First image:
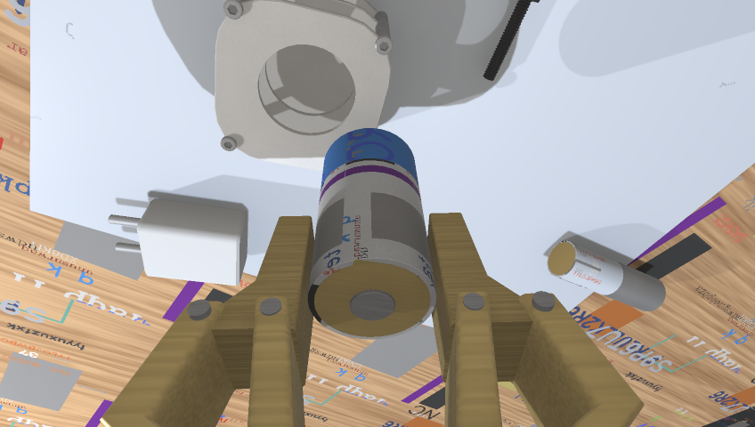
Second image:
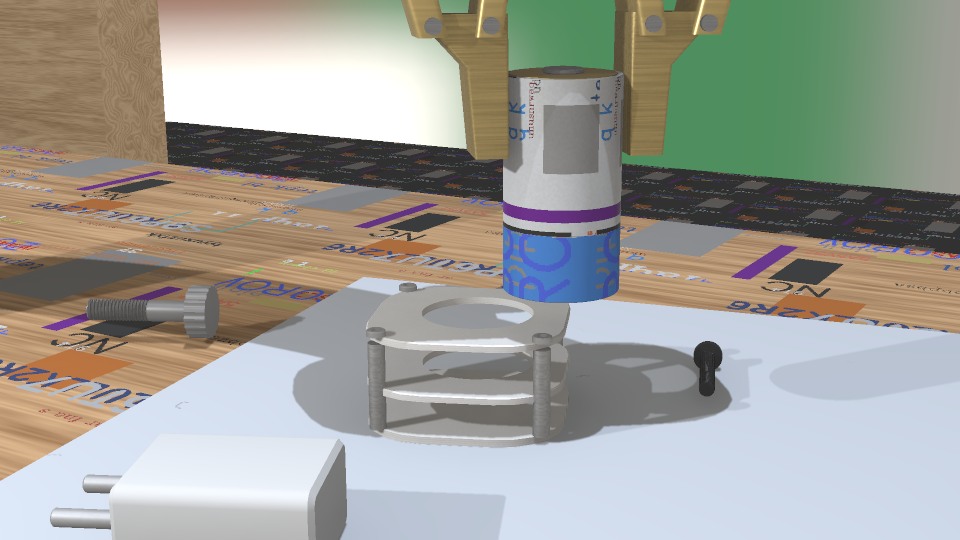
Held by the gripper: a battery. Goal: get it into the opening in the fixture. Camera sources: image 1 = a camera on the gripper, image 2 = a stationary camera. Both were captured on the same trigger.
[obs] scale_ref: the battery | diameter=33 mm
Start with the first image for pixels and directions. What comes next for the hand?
Move the battery 24 mm left and 20 mm toward the camera. Then guide it straight in.
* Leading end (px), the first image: (369, 167)
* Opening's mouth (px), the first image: (307, 93)
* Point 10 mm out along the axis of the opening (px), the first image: (304, 106)
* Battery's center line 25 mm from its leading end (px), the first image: (370, 212)
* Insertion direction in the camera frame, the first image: [-0.03, -0.65, 0.76]
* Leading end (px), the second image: (560, 288)
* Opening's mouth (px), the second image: (477, 312)
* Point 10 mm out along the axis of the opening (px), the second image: (477, 280)
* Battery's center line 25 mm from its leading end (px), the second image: (561, 201)
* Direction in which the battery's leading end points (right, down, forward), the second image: [0.00, 0.97, 0.25]
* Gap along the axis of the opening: 13 mm
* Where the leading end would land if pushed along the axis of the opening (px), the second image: (560, 332)
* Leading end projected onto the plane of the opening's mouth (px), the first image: (369, 148)
